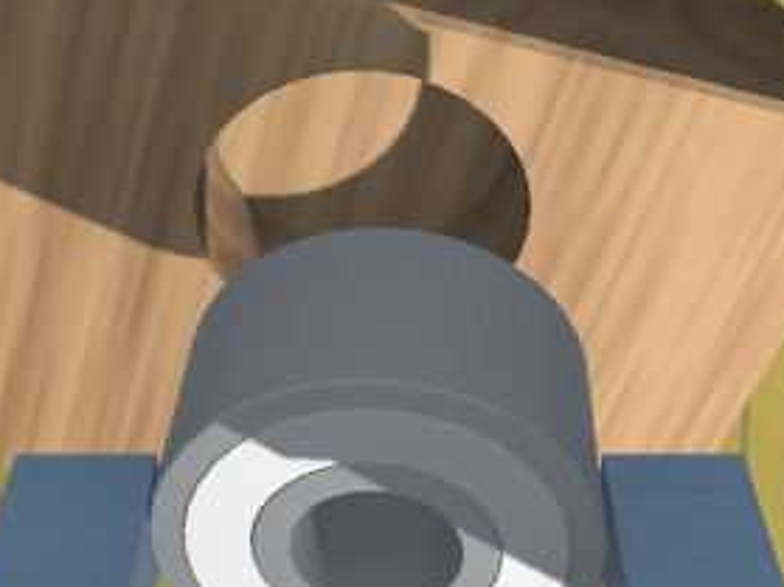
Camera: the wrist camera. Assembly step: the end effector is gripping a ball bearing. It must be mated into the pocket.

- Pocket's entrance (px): [362, 214]
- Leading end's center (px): [387, 386]
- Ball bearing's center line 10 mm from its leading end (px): [381, 467]
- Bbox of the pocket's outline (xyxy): [194, 71, 530, 340]
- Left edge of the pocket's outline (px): [194, 213]
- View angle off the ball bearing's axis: 45°
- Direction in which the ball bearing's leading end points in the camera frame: [0.06, -0.47, 0.88]
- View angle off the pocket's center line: 38°
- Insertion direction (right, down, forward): [0.00, -0.47, 0.88]
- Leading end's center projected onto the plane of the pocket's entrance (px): [386, 212]

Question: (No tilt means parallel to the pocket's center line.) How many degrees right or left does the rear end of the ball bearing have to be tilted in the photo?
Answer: 3° right.

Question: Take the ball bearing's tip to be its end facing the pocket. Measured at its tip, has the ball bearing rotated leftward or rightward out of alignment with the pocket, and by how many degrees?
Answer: Rightward, 3°
